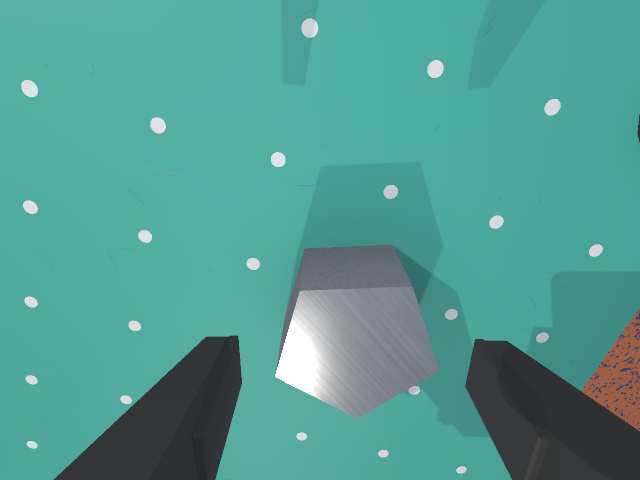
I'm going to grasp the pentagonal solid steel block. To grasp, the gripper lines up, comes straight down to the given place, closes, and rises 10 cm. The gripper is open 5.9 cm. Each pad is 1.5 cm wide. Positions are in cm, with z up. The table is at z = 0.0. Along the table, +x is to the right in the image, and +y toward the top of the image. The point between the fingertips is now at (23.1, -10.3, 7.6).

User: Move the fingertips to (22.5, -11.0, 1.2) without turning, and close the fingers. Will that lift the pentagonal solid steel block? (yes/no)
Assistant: no

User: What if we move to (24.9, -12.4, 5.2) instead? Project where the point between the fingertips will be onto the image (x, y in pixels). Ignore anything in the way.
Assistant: (399, 364)

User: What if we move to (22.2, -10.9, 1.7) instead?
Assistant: (320, 277)

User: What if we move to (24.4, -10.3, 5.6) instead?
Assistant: (389, 317)

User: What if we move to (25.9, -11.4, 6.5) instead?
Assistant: (444, 366)
